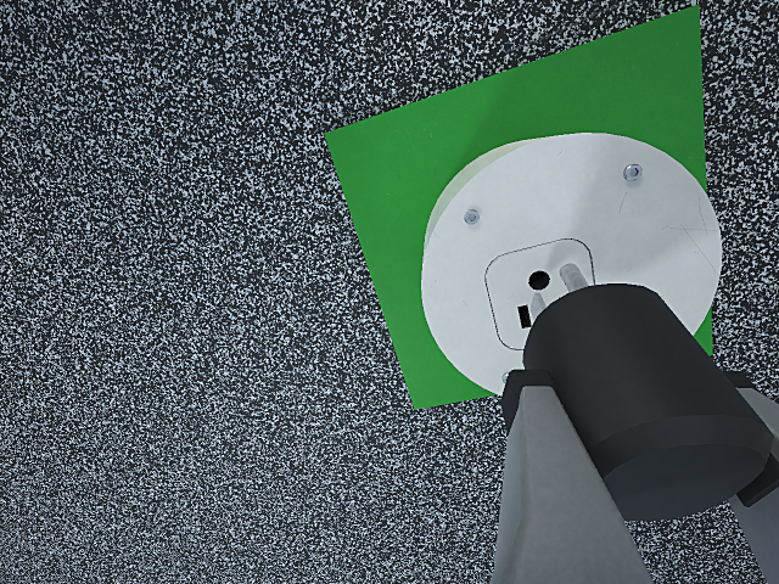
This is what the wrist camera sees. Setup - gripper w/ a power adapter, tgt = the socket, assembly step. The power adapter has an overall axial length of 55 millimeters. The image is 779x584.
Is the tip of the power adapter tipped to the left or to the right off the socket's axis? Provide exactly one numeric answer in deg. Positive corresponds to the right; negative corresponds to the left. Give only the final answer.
-5

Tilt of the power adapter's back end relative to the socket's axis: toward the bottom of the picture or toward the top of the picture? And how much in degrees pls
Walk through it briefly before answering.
Tip at (561, 286)
50 mm back along its center line: (654, 461)
If it were straight, that would be at (662, 390)
The difference has a component of 84.6 px toward the bottom of the picture
At about 5.08 px/mm, that's 84.6 / 5.08 = 16.7 mm
Its back end leans asin(16.7 / 50) = 20° that way, so its tip points toward the top of the picture
Final answer: 20 degrees down

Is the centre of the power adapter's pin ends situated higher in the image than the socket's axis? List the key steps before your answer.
Tip at (561, 286), socket at (542, 297)
Gap along the axis ≈ 11.2 mm
Pushed straight in, it lands at (549, 274)
Its miss has a component of 23.7 px toward the top of the picture
Scale that way ≈ 3.08 px/mm
Offset = 23.7 / 3.08 = 7.7 mm
Final answer: yes

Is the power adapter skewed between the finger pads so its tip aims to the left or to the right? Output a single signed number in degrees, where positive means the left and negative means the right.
0

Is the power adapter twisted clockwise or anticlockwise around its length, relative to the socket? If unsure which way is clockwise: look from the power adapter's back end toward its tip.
clockwise

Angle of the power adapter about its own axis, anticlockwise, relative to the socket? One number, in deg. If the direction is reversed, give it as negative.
-17

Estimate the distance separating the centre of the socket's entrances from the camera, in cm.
12.9 cm

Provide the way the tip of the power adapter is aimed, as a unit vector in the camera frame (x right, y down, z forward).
[0.01, -0.64, 0.77]

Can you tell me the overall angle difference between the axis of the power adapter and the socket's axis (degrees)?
20
